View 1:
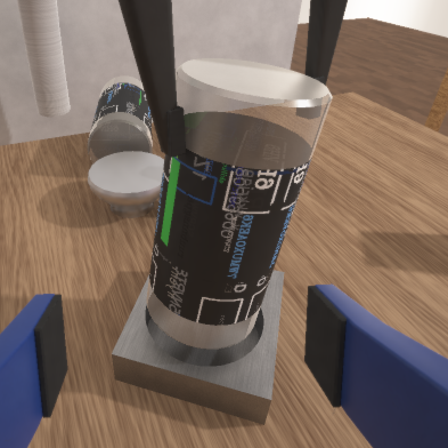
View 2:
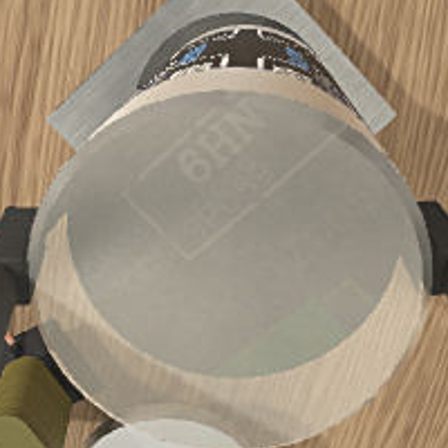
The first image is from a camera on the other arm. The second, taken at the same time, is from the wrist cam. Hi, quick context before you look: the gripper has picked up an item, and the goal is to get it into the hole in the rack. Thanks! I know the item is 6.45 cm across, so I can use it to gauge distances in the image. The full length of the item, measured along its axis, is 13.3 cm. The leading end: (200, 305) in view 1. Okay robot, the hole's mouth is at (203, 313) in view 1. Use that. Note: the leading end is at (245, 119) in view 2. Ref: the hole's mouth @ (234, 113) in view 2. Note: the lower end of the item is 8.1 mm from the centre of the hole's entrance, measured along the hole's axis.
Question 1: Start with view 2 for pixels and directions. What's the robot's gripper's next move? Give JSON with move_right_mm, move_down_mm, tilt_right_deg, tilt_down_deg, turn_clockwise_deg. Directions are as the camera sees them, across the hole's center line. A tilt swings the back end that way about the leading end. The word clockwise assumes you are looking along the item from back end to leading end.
{"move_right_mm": -2.8, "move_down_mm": -0.2, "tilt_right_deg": 8, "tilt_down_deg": 0, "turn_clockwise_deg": 0}
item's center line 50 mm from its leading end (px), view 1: (216, 237)
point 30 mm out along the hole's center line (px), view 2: (244, 133)
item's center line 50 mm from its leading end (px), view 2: (241, 158)
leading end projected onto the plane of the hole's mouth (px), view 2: (242, 114)
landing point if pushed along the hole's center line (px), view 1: (199, 314)
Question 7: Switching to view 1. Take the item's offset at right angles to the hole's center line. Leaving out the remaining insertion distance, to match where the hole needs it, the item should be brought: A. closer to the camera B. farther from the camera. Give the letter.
B
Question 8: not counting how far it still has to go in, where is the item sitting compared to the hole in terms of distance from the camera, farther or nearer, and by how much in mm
nearer, 1.5 mm
